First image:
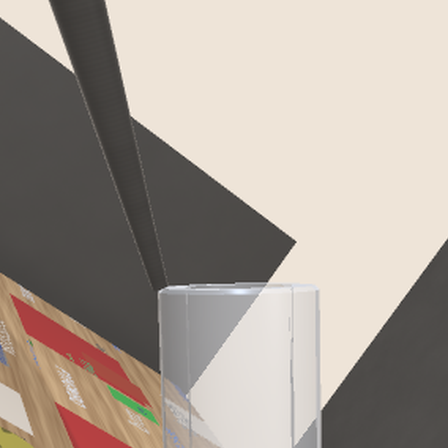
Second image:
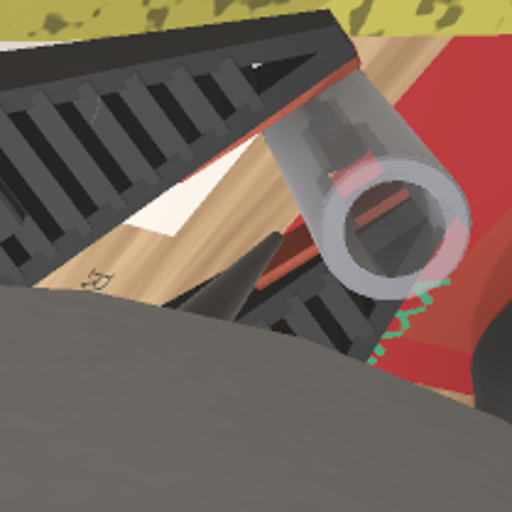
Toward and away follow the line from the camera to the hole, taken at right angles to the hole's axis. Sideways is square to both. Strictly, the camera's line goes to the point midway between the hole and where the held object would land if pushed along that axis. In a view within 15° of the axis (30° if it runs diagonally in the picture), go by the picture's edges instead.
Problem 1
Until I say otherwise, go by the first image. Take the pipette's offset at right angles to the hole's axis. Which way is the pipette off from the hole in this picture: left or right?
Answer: left
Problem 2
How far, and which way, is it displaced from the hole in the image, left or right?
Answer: 7 mm left
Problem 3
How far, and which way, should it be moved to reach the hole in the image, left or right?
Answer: 7 mm right
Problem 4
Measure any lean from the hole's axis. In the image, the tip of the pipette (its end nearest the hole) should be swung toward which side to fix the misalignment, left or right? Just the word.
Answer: left
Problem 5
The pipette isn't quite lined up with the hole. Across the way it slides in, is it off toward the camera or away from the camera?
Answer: toward
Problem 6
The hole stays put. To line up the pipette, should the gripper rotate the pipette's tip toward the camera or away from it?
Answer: Rotate the tip 16° toward the camera.
